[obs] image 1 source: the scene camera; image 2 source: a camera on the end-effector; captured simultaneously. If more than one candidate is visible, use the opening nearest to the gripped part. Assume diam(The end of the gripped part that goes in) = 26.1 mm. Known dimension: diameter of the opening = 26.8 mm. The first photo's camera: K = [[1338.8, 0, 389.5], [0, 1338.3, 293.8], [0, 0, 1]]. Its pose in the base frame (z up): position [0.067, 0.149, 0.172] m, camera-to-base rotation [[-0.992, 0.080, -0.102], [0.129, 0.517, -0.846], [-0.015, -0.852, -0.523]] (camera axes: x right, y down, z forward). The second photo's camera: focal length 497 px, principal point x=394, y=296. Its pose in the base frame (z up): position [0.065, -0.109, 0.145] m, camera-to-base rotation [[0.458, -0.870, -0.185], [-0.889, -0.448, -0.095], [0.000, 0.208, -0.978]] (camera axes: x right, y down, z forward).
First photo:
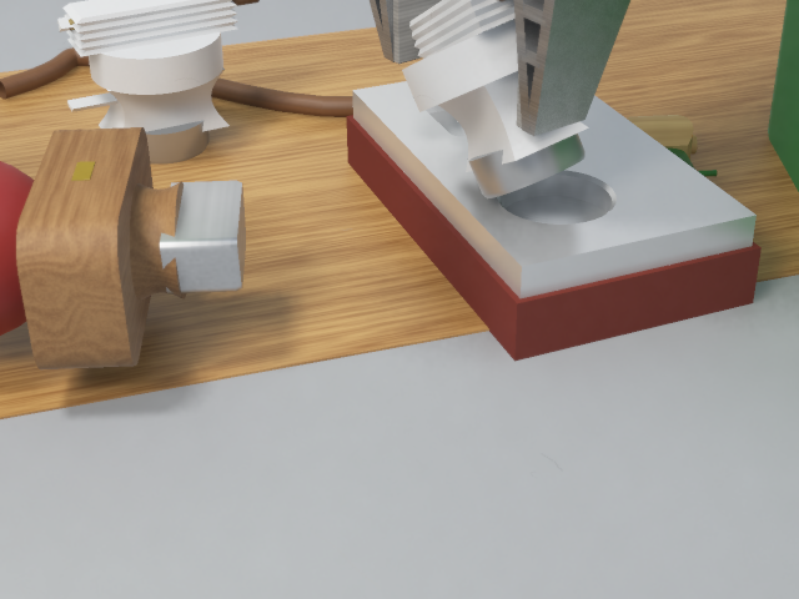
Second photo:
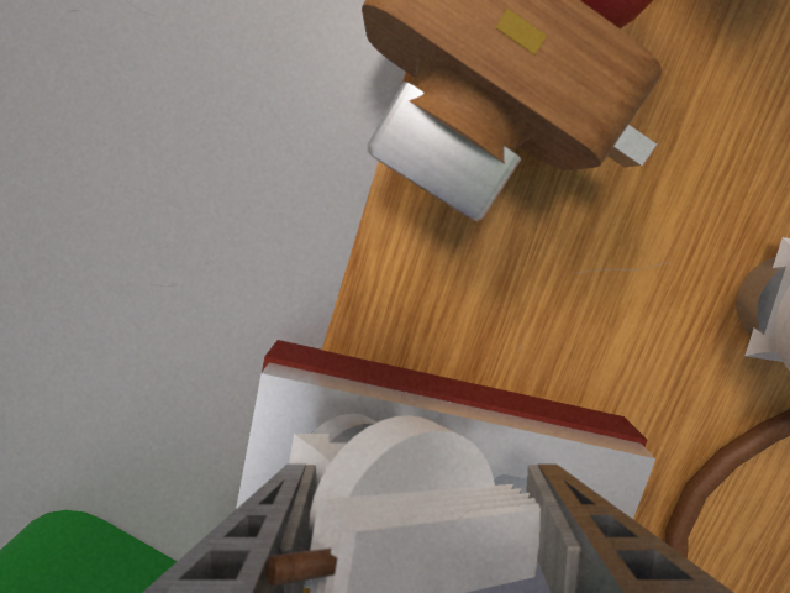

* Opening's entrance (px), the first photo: x=556, y=196
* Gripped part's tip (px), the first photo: x=535, y=177
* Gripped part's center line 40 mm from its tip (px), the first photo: x=470, y=19
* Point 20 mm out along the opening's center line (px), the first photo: x=560, y=119
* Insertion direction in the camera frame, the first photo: [0.01, 0.85, 0.52]
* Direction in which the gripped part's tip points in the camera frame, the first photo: [0.39, 0.91, 0.12]
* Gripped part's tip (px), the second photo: x=342, y=462
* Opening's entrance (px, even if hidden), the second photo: x=345, y=471
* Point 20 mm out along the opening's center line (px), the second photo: x=336, y=519
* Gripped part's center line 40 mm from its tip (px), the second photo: x=436, y=540
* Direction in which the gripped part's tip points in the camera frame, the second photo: [-0.52, -0.08, 0.85]
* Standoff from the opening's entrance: 6.7 mm
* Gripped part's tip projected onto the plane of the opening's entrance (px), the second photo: x=345, y=449
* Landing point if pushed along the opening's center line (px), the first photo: x=534, y=203
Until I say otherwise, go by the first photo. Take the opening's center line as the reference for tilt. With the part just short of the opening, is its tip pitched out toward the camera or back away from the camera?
Out toward the camera
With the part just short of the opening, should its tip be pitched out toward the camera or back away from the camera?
Back away from the camera
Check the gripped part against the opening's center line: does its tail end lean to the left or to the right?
Left
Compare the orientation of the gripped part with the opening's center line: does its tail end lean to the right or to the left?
Left
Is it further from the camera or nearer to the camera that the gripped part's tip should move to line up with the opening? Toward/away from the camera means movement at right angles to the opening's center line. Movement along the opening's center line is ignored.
Further
